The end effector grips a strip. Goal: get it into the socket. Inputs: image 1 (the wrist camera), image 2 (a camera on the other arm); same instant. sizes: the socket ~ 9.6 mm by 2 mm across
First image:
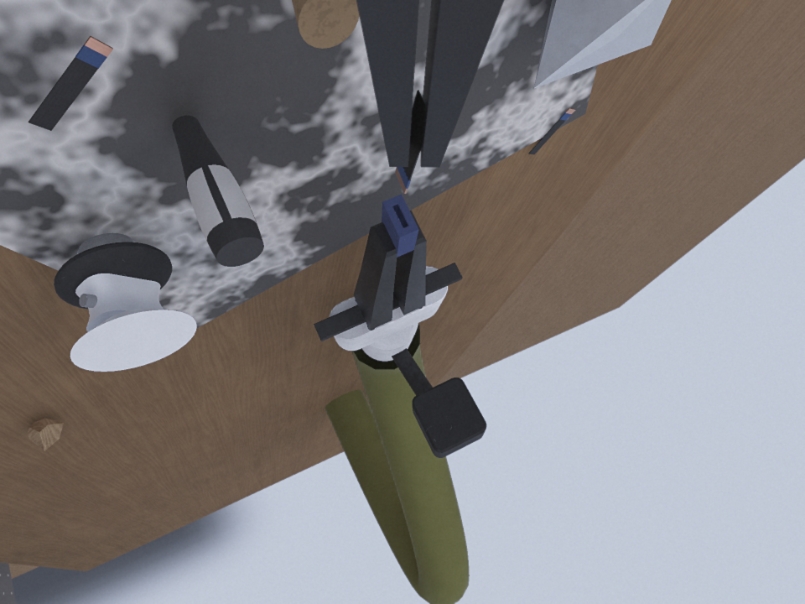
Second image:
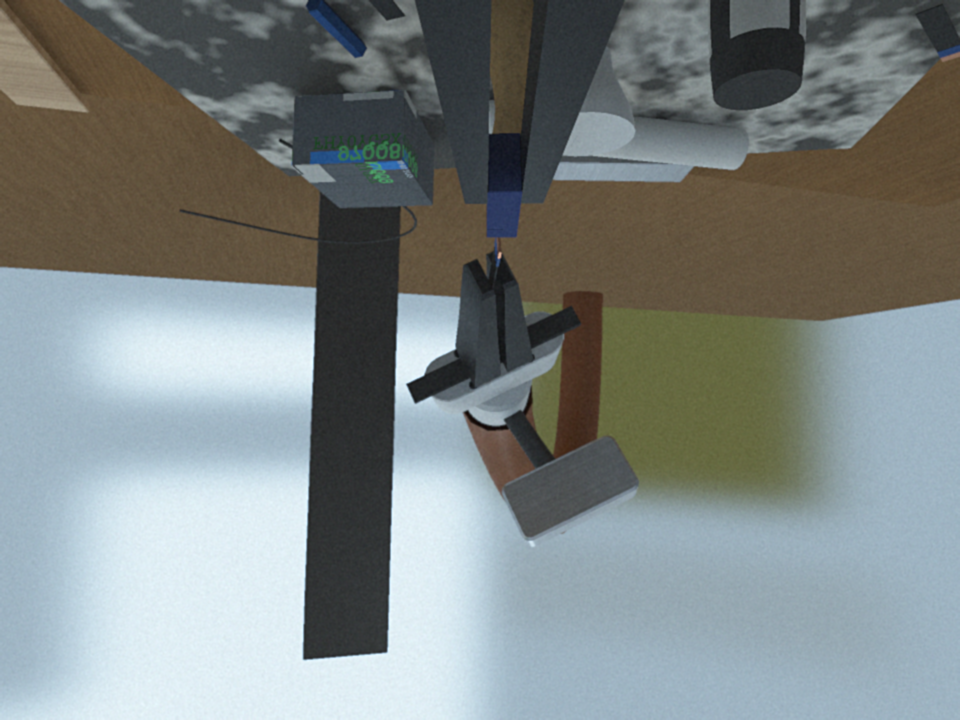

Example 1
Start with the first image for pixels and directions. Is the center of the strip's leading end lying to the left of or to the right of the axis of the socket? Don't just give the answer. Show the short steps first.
Tip at (400, 182), socket at (400, 215)
Gap along the axis ≈ 23.3 mm
Pushed straight in, it lands at (397, 210)
Its miss has a component of 3.7 px left
Scale that way ≈ 2.66 px/mm
Offset = 3.7 / 2.66 = 1.4 mm
=> Left
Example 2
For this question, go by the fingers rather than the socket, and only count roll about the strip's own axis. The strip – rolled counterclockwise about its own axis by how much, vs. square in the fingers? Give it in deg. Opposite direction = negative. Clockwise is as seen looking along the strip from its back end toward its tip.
22
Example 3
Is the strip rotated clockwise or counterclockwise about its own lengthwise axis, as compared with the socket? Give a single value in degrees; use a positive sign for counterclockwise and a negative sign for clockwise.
-3
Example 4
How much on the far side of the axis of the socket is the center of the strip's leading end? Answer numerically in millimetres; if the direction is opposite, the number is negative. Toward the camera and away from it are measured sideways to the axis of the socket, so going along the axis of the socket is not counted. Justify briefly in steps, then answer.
The first image: tip at (400, 182), socket at (400, 215)
The second image: tip at (499, 240), socket at (501, 211)
Let g be the gap along the axis, d the offset away from the first image's camera, and s the offset to the right in the first image
s ≈ -1.4 mm
In the first image it looks 10.7 mm out along the axis: 0.39 g + 0.92 d + 0.01 s = 10.7
In the second image it looks 8.7 mm out along the axis: 0.46 g - 0.72 d + 0.52 s = 8.7
Solving: g = 23.3 mm, d = 1.8 mm
=> 1.8
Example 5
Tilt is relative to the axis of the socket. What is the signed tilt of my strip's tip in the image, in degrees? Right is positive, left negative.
-5°
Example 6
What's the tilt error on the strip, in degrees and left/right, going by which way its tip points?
5° left
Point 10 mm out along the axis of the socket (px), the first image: (402, 204)
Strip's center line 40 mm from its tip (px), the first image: (420, 115)
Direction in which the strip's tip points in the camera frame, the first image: [-0.13, 0.21, 0.97]
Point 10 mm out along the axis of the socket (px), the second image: (500, 227)
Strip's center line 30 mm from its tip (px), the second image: (491, 279)
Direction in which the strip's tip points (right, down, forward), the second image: [0.06, -0.28, -0.96]
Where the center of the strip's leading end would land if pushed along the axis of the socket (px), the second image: (501, 203)
